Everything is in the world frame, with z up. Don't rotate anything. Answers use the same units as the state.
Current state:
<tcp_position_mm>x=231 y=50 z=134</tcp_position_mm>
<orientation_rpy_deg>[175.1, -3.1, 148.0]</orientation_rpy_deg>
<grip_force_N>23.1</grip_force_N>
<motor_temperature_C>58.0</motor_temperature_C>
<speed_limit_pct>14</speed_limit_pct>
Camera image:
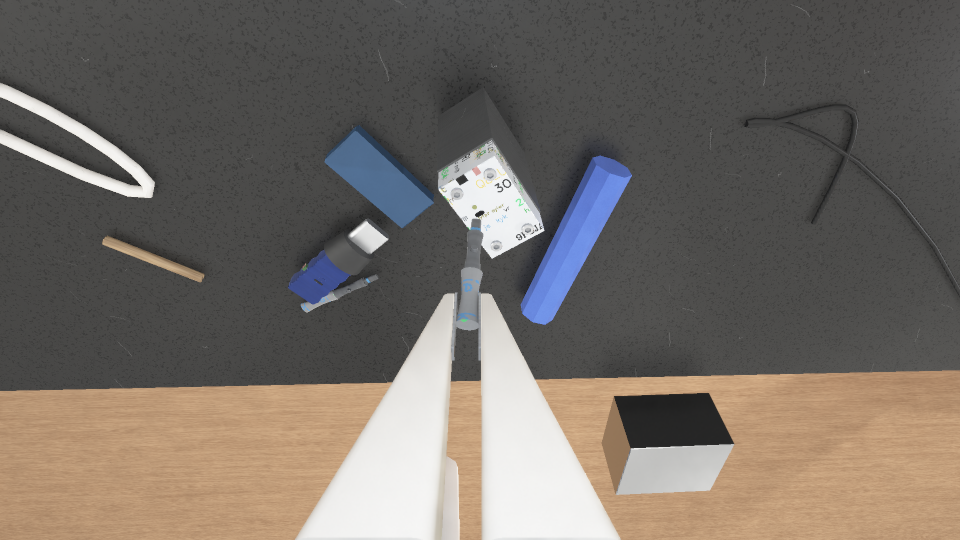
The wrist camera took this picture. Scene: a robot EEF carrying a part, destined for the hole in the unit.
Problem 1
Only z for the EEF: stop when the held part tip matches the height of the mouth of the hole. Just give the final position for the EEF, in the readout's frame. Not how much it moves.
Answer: x=231 y=50 z=123
